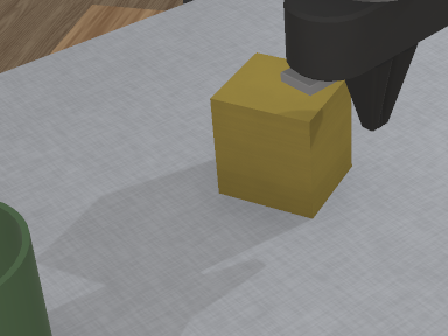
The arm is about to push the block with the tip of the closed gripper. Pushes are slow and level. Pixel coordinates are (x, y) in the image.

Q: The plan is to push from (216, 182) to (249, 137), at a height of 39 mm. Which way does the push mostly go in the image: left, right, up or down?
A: up

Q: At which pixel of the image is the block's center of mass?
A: (284, 134)

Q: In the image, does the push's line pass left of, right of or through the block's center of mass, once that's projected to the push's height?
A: Left of it

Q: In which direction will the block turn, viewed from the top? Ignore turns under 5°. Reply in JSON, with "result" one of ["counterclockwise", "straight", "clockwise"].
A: {"result": "clockwise"}
